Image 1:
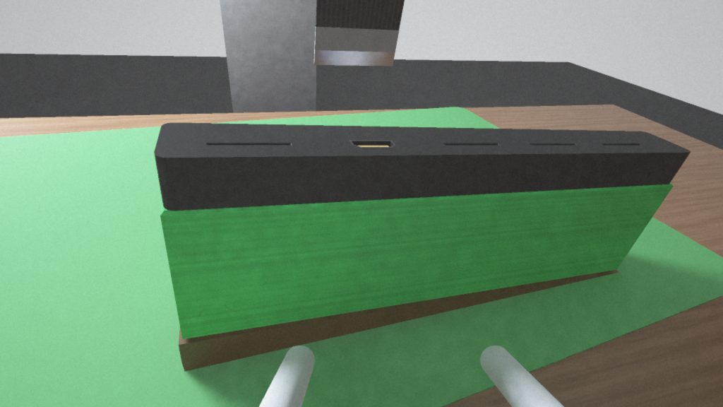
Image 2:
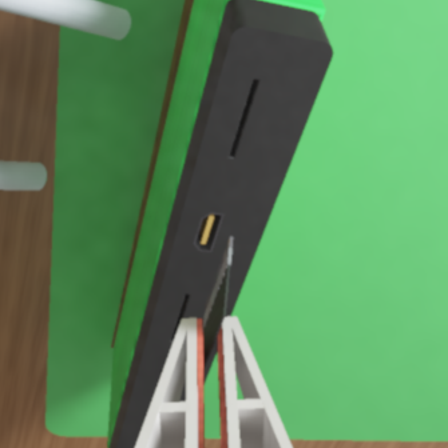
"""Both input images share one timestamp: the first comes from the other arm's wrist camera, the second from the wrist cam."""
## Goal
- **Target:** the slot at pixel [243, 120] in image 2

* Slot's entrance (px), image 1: (250, 143)
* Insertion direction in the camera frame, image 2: [-0.09, -0.63, 0.77]
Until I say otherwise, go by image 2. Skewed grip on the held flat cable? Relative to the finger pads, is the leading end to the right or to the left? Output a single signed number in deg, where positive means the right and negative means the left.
+6
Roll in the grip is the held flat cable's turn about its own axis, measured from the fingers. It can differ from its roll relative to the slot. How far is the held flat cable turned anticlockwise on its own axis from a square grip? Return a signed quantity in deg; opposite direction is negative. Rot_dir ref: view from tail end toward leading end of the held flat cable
-16
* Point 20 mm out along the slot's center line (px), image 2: (251, 170)
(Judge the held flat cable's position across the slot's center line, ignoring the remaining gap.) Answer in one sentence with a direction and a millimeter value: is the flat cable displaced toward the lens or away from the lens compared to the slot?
It is displaced 27.0 mm away from the lens.
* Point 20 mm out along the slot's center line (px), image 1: (249, 75)
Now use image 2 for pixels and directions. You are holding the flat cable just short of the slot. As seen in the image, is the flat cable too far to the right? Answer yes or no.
No
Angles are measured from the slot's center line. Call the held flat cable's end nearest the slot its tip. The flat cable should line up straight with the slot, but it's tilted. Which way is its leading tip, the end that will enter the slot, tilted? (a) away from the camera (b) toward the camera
a
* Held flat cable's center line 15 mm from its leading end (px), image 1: (360, 8)
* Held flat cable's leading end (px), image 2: (218, 271)
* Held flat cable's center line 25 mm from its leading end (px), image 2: (210, 349)
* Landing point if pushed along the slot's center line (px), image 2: (212, 204)
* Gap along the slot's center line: 25.0 mm
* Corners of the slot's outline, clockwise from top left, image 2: (253, 79), (258, 80), (233, 157), (228, 157)
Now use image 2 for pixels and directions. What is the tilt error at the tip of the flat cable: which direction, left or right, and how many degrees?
Right, 7°
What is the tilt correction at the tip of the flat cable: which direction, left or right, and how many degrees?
Left, 7°
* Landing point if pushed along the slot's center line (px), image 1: (344, 145)
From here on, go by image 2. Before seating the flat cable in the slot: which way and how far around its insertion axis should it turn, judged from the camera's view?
counterclockwise 2°
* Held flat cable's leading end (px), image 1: (354, 64)
